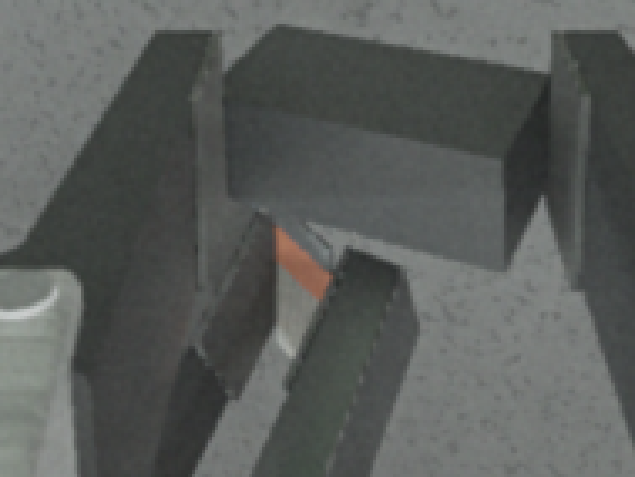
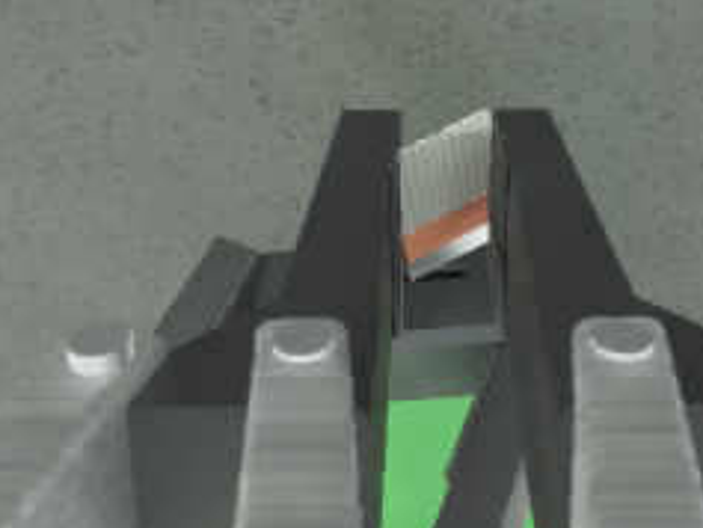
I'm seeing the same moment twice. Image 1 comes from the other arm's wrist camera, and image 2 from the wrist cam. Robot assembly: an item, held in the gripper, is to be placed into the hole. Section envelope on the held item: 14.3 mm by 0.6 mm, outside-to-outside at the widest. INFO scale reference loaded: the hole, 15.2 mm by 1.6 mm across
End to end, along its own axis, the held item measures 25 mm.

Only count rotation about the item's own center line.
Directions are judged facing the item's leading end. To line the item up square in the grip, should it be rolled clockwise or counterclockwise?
counterclockwise
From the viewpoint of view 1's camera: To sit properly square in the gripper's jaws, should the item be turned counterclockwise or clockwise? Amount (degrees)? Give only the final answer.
27° counterclockwise
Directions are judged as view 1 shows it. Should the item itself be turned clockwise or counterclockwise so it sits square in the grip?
counterclockwise
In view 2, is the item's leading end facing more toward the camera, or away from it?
away
